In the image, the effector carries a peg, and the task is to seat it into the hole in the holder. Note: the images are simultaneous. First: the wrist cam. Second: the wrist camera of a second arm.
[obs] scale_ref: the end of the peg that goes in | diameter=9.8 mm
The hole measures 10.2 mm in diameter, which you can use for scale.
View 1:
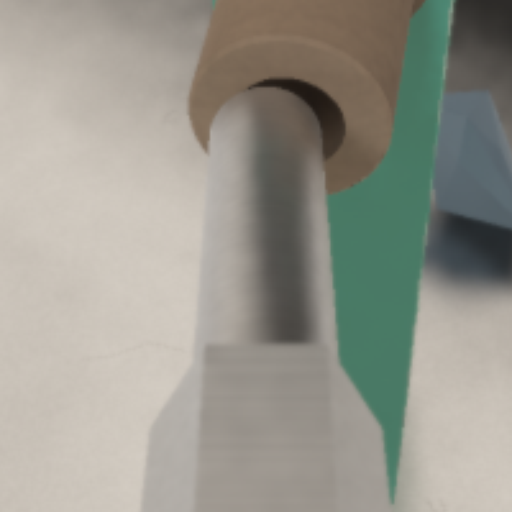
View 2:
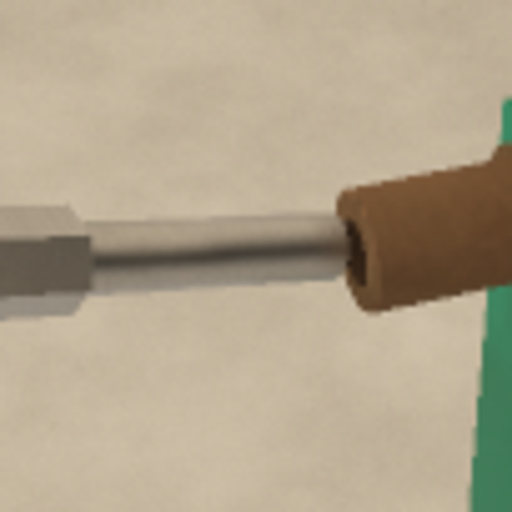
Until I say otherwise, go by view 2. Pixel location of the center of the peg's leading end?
(336, 246)

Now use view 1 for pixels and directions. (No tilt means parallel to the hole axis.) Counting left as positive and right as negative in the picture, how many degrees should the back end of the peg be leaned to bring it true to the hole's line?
6°

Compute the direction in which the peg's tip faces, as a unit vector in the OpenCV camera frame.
[0.00, -0.65, 0.76]

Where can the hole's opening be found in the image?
(288, 124)

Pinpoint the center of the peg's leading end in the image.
(265, 135)

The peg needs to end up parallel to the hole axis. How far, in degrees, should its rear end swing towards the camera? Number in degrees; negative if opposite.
-18

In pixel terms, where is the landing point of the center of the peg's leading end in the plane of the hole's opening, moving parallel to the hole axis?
(269, 117)

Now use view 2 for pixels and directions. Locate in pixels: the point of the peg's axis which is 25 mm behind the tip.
(183, 254)

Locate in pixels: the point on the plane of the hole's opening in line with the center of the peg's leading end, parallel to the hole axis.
(351, 242)

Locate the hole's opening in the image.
(355, 252)

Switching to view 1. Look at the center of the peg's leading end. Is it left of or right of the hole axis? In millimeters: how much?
2 mm left

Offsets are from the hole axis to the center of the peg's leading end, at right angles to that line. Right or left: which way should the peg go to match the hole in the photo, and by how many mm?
Right, 2 mm

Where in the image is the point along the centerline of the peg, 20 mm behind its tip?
(265, 251)

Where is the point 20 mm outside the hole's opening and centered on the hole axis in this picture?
(250, 293)

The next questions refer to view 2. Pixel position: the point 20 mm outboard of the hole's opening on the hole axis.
(221, 280)

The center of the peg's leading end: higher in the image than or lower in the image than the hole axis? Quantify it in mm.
1 mm higher

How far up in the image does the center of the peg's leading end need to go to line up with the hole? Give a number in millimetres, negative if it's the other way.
-1
